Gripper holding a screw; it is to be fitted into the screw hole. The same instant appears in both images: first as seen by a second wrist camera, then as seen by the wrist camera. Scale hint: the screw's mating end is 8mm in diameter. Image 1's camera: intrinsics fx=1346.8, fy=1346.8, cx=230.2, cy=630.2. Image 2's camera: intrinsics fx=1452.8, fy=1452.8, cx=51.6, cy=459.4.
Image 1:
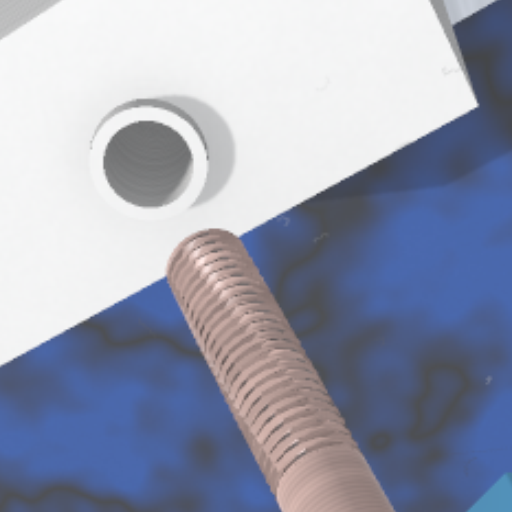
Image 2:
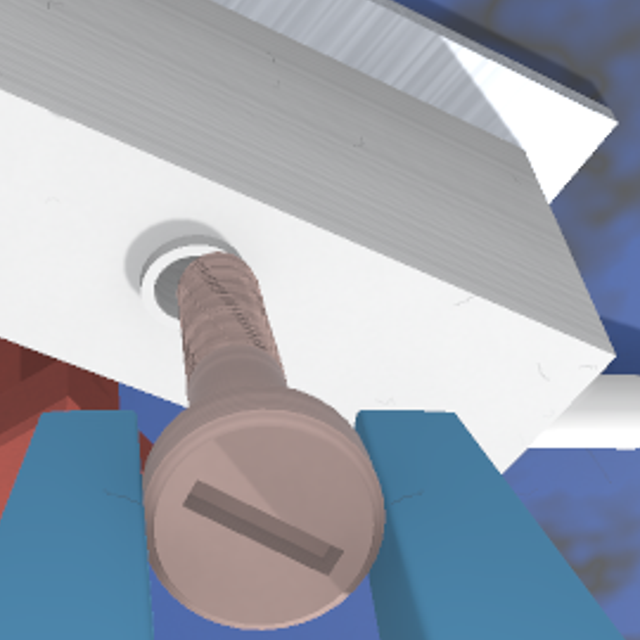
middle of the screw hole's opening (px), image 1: [148, 165]
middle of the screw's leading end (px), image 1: [204, 263]
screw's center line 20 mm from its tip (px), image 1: [280, 405]
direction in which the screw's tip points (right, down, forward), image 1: [-0.33, -0.75, 0.57]
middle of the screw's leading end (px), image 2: [217, 290]
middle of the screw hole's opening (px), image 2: [194, 289]
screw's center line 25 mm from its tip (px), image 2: [233, 373]
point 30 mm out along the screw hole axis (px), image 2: [218, 488]
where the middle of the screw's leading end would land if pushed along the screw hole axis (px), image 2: [209, 231]
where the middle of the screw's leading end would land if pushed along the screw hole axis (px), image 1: [206, 213]
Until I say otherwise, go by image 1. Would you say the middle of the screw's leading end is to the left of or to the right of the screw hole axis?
right
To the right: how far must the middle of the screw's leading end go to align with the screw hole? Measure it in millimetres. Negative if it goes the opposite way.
-5.9
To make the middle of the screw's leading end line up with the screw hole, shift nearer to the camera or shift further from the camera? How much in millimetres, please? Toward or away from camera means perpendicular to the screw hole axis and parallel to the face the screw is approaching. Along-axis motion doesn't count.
4.4 mm nearer
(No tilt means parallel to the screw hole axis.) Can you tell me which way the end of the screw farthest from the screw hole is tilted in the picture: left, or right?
Right
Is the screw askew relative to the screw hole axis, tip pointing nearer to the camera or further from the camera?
nearer
